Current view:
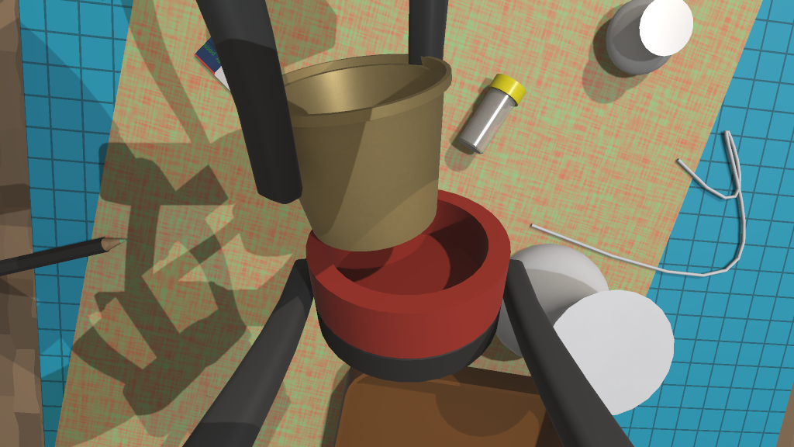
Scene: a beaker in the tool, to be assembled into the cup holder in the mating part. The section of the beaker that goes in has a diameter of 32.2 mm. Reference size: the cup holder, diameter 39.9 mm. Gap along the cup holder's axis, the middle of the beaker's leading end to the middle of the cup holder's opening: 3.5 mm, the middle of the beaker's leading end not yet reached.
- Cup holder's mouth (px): [407, 237]
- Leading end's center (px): [374, 212]
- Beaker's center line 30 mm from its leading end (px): [353, 96]
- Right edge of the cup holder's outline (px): [486, 235]
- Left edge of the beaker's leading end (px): [312, 220]
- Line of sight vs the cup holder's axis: 53 degrees
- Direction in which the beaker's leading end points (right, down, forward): [0.12, 0.82, 0.56]
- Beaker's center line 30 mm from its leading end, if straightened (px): [366, 96]
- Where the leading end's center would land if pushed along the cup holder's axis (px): [374, 223]
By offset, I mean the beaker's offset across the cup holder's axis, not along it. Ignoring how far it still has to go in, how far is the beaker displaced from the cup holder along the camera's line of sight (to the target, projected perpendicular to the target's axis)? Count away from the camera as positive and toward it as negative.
+6.5 mm
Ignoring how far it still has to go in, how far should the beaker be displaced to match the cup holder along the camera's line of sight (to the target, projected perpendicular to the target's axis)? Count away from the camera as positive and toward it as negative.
-6.5 mm
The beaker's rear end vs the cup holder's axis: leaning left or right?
Left
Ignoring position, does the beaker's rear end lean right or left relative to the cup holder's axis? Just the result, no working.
Left
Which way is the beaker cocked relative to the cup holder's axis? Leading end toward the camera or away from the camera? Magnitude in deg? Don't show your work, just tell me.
Toward, 2 degrees
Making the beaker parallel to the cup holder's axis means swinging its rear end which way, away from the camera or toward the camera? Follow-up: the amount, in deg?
Toward, 2 degrees
